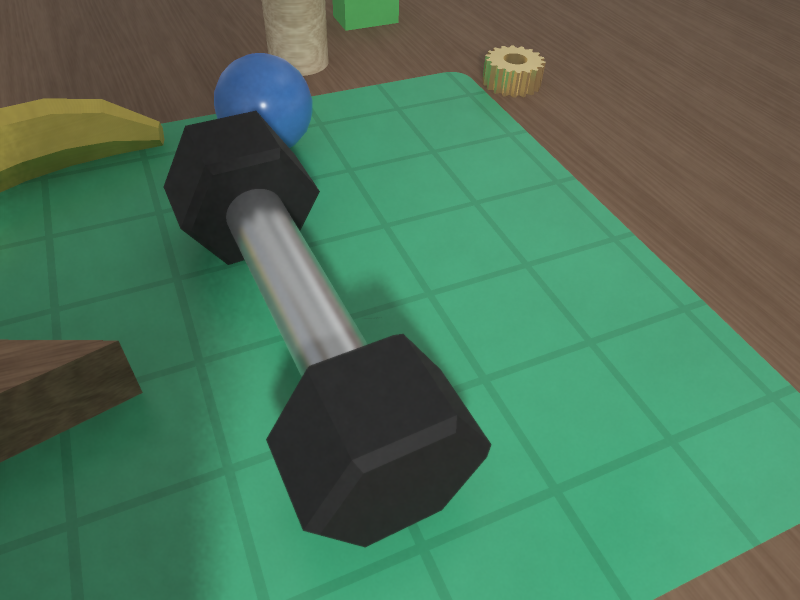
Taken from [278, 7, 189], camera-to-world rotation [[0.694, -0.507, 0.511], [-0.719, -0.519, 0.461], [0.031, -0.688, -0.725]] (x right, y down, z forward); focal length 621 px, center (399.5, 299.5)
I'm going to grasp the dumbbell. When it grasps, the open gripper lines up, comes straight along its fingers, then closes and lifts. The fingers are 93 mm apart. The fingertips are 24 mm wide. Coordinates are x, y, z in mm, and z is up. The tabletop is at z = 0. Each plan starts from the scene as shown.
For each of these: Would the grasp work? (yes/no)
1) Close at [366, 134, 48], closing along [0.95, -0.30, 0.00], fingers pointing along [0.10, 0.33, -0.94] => no
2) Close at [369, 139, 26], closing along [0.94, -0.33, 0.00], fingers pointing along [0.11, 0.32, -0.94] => yes
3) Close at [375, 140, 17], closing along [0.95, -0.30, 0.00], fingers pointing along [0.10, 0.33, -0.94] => yes
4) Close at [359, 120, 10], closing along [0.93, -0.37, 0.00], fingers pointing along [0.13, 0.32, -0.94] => yes
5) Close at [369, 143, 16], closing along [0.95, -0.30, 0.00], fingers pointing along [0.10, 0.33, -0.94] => yes
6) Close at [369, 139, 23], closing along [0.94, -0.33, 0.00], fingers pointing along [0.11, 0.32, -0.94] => yes
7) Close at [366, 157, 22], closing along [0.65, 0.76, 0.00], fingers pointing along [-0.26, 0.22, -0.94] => no
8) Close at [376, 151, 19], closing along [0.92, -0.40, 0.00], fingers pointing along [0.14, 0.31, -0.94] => yes
